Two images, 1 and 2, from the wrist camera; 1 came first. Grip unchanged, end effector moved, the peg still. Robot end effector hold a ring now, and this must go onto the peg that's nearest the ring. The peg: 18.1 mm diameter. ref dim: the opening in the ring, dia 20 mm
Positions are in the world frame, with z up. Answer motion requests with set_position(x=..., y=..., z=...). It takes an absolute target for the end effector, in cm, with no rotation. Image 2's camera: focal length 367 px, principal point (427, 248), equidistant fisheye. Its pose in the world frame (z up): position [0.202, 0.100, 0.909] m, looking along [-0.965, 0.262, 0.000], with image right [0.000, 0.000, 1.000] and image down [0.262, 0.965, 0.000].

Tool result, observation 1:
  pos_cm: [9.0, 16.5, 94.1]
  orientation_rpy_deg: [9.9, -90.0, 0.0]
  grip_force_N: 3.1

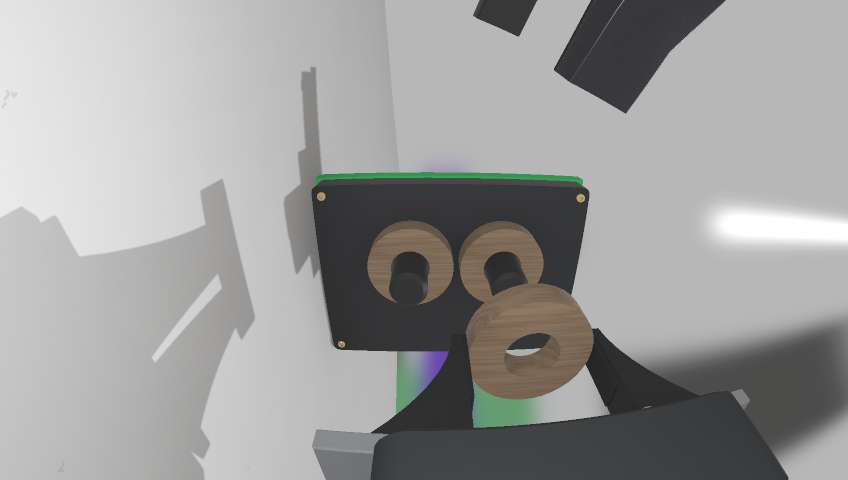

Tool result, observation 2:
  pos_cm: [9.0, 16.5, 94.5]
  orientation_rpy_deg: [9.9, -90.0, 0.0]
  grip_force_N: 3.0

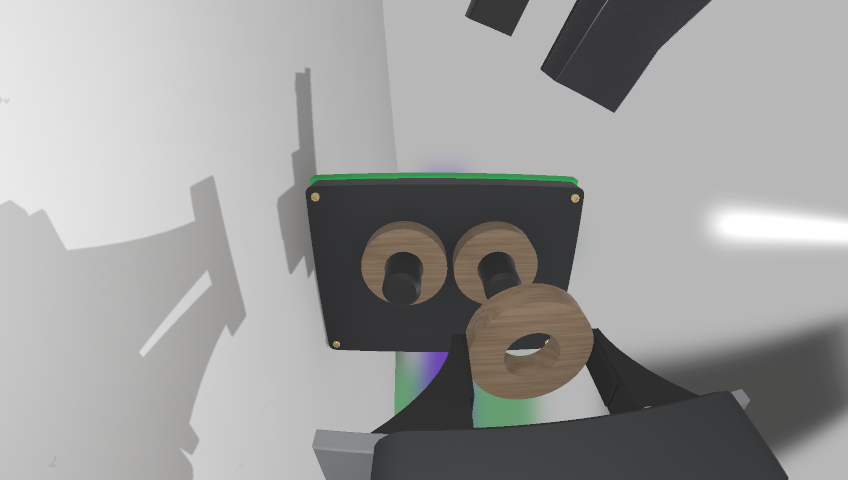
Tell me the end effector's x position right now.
9.0 cm

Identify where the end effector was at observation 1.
[9.0, 16.5, 94.1]
